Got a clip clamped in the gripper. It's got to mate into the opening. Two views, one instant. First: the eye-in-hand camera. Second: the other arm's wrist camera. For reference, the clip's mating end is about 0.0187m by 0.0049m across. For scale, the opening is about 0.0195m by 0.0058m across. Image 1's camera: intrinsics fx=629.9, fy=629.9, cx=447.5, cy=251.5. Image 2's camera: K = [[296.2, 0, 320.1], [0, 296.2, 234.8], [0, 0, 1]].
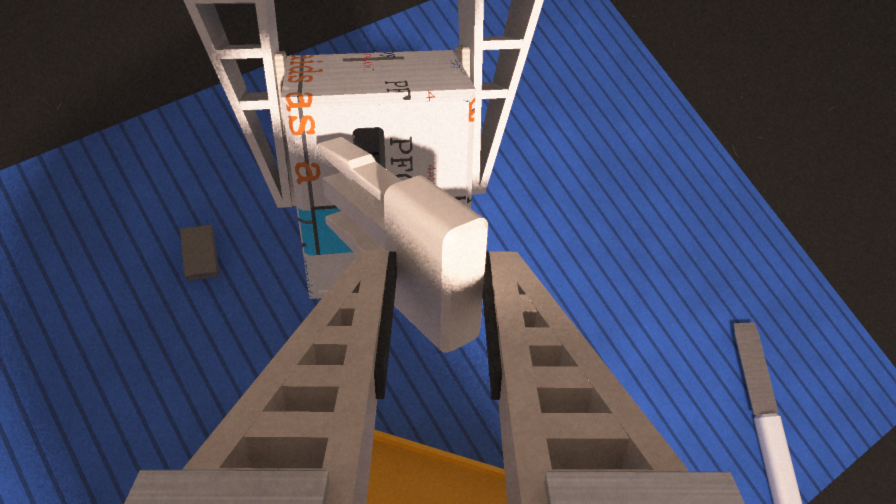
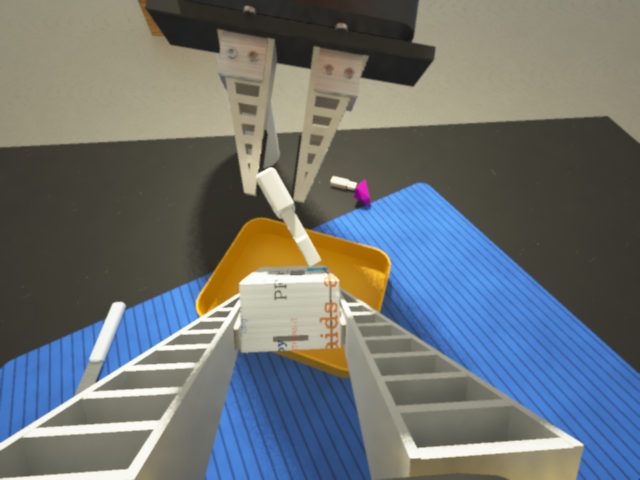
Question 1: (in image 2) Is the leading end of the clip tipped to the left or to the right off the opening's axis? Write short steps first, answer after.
Leading end at (314, 262)
30 mm back along its center line: (278, 197)
If it were straight, that would be at (312, 187)
The difference has a component of 35.2 px to the left
At about 2.5 px/mm, that's 35.2 / 2.5 = 14.1 mm
Its rear end leans asin(14.1 / 30) = 28° that way, so its leading end points to the right
Answer: Right

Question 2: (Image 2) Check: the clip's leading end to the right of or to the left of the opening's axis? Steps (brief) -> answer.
Leading end at (314, 262), opening at (297, 272)
Gap along the axis ≈ 4.2 mm
Pushed straight in, it lands at (314, 272)
Its miss has a component of 17.2 px to the right
Scale that way ≈ 2.49 px/mm
Offset = 17.2 / 2.49 = 6.9 mm
Answer: Right

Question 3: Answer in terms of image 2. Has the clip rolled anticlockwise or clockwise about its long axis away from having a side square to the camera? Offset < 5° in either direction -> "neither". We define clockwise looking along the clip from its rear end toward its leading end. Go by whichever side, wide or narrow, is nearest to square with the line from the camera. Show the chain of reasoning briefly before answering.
Across its leading end, its midline runs from (309, 265) to (320, 259)
Square to the camera, that would run from (309, 265) to (320, 259)
So it's rolled about 0°
Answer: neither

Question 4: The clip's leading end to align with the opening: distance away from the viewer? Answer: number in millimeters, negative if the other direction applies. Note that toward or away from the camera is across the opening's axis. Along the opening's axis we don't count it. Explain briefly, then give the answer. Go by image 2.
Image 2: leading end at (314, 262), opening at (297, 272)
Image 1: leading end at (334, 182), opening at (370, 175)
Let g be the gap along the axis, d the offset away from image 2's camera, and s the offset to the right in image 2
s ≈ 6.9 mm
In image 2 it looks 4.0 mm out along the axis: 0.99 g + 0.12 d = 4.0
In image 1 it looks 0.4 mm out along the axis: 0.46 g + 0.88 d - 0.07 s = 0.4
Solving: g = 4.2 mm, d = -1.2 mm
Answer: 1.2

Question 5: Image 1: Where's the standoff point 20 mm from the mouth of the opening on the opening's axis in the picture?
(378, 231)

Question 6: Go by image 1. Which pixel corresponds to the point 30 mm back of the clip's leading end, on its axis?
(430, 262)

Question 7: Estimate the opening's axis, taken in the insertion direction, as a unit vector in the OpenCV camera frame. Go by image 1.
[-0.16, -0.56, 0.81]

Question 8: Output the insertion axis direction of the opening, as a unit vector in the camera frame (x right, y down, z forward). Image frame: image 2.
[0.02, 1.00, -0.01]

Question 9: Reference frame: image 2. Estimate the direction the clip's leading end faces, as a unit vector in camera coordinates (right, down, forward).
[0.49, 0.87, 0.00]

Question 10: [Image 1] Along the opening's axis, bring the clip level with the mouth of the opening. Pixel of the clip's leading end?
(333, 171)

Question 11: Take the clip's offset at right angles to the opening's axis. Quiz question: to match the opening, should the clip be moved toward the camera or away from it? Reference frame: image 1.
Away from it

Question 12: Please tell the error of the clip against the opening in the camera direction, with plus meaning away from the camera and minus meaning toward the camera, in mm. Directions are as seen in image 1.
-1.3 mm
